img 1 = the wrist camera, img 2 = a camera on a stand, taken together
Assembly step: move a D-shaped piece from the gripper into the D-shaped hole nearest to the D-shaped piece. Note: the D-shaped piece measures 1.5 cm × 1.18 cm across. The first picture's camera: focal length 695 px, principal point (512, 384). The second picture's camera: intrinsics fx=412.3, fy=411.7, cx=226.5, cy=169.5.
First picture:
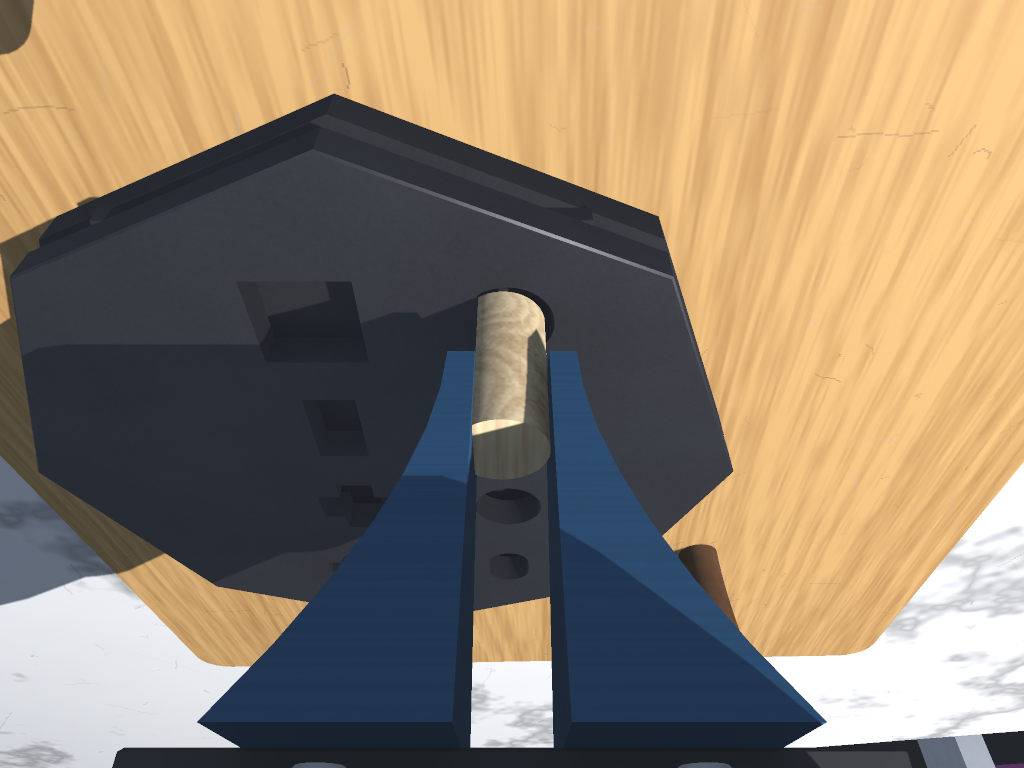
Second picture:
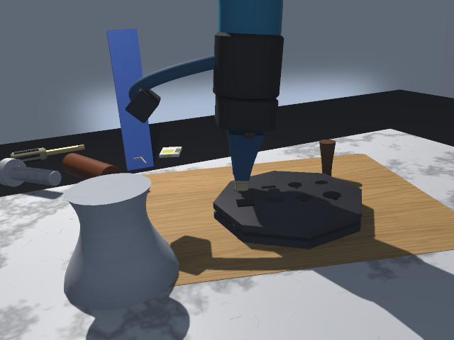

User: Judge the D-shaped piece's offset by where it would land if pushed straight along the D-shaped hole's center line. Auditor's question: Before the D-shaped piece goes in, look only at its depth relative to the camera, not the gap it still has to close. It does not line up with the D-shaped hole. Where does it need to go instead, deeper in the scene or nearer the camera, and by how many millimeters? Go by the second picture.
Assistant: Deeper in the scene, 0.7 mm
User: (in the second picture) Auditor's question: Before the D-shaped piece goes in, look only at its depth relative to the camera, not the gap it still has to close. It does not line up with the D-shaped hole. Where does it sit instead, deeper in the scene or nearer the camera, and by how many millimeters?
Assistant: Nearer the camera, 0.7 mm
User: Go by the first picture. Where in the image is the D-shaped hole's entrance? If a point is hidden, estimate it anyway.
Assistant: (507, 324)
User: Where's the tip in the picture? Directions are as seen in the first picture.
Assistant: (503, 323)
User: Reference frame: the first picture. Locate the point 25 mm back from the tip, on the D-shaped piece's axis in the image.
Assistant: (501, 432)
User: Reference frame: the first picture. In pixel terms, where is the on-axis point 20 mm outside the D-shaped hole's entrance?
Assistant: (506, 408)
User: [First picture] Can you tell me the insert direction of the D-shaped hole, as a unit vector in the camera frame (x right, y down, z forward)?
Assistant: [0.00, -0.73, 0.68]
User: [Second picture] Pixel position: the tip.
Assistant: (241, 189)
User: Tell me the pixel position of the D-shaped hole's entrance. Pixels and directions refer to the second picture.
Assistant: (241, 189)
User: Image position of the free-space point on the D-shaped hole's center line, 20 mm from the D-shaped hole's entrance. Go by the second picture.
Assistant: (241, 172)
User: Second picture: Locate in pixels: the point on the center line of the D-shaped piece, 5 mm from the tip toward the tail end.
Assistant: (241, 185)
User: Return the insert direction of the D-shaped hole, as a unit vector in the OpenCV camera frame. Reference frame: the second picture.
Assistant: [0.06, 0.94, 0.33]
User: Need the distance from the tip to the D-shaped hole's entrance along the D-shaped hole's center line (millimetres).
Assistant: 0.1 mm
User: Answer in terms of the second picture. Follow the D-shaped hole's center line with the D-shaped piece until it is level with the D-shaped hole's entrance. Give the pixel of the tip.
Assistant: (241, 189)
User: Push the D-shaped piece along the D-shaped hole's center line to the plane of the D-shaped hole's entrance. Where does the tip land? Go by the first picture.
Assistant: (503, 323)
